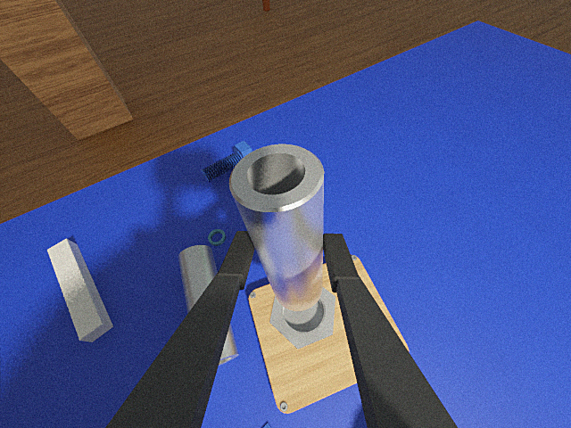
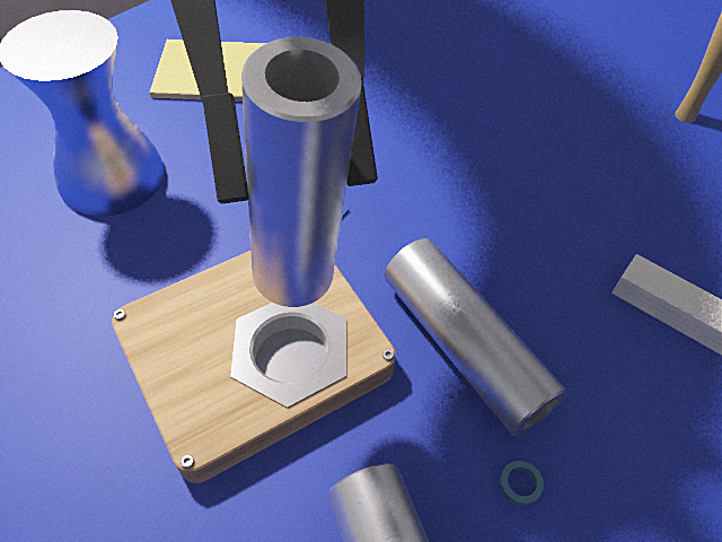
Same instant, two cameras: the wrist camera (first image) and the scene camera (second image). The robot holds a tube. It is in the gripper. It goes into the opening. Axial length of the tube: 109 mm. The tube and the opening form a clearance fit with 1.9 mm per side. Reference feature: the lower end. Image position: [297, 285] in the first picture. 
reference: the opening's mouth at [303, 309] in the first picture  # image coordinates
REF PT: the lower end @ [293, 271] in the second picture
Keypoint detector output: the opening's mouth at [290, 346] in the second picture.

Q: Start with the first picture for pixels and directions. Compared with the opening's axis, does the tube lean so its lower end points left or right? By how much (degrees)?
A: Right, 3.9 deg
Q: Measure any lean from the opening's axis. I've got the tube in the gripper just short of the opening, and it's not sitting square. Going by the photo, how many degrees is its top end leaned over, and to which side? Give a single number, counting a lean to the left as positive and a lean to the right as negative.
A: 3.9°
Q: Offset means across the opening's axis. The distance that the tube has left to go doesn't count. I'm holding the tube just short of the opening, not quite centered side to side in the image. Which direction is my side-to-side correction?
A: Rightward.
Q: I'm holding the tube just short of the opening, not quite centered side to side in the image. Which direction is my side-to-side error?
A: Leftward.
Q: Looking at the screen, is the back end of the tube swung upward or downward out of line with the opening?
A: upward
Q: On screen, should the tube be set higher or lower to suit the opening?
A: lower
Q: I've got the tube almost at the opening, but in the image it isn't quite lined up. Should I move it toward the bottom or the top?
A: bottom
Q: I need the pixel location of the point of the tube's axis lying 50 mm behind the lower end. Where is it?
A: [291, 251]
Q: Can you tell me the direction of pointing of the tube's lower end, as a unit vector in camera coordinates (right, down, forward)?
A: [0.11, 0.61, 0.79]
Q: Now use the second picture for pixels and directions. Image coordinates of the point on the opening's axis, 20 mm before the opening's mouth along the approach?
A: [287, 326]
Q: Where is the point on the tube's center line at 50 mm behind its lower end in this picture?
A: [296, 199]
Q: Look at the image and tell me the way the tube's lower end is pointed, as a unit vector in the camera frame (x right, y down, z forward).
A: [-0.12, 0.52, 0.85]
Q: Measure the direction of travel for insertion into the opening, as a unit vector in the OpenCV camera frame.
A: [-0.03, 0.58, 0.81]
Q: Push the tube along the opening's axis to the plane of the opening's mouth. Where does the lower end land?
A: [300, 349]
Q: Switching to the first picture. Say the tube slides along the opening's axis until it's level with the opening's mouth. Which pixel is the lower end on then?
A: [298, 306]
